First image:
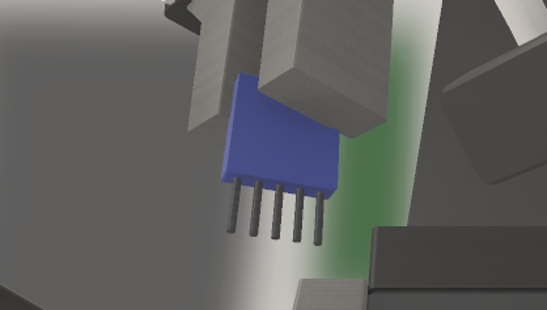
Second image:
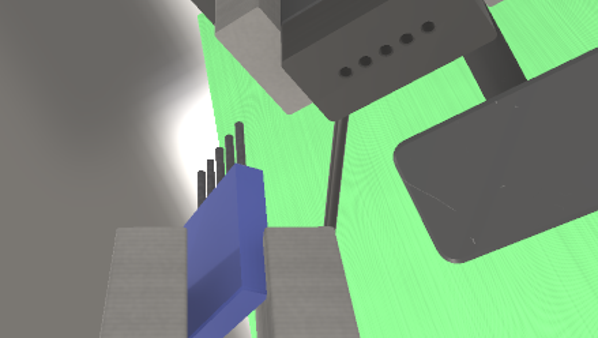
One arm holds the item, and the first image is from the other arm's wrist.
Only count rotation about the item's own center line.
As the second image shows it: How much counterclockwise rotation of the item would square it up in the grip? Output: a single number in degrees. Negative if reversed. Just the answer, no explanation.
24
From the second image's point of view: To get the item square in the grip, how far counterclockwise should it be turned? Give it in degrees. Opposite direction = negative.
24
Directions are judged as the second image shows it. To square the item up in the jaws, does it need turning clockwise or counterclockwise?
counterclockwise
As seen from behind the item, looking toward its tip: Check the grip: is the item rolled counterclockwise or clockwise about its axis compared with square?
clockwise
